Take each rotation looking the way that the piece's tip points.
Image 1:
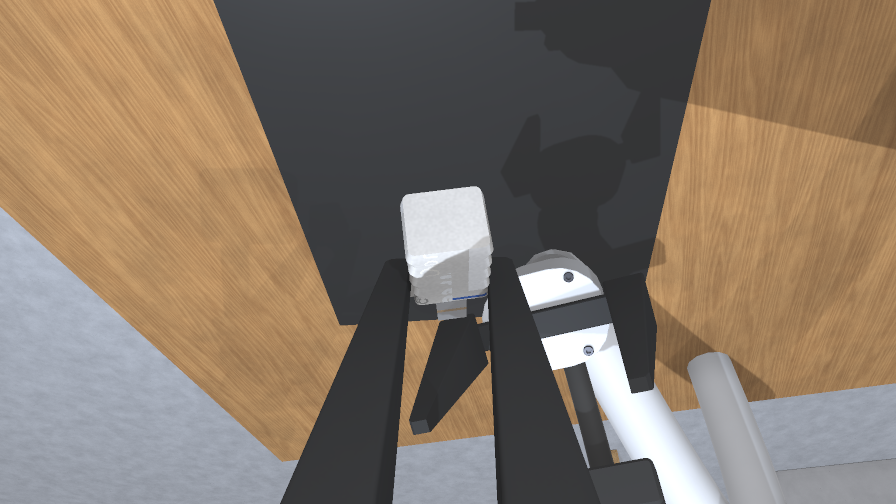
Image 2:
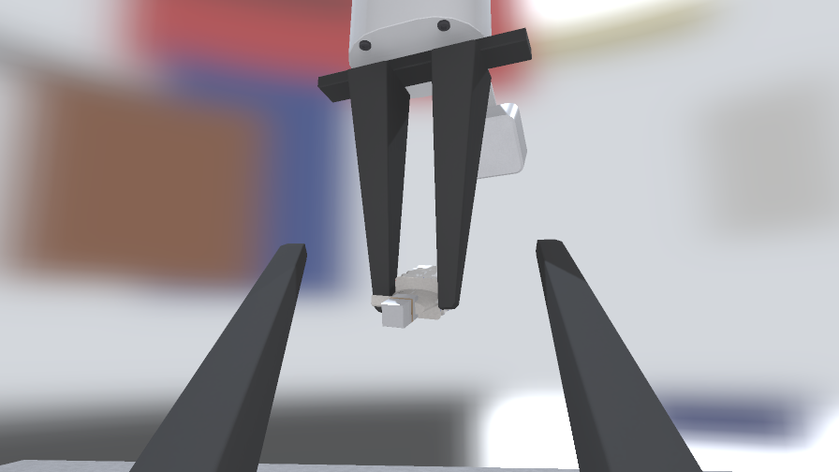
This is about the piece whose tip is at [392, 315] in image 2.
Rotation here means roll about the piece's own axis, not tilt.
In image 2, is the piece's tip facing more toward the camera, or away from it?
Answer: Toward
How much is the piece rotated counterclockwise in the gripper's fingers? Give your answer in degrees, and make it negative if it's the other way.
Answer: 7
